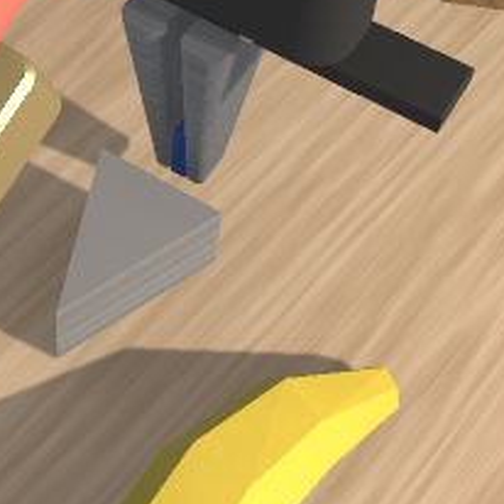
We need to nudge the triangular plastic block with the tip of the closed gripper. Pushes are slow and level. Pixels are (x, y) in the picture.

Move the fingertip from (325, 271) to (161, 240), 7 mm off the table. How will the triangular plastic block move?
It slides, and turns counterclockwise by about 35° (seen from above).

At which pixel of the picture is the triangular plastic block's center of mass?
(126, 246)
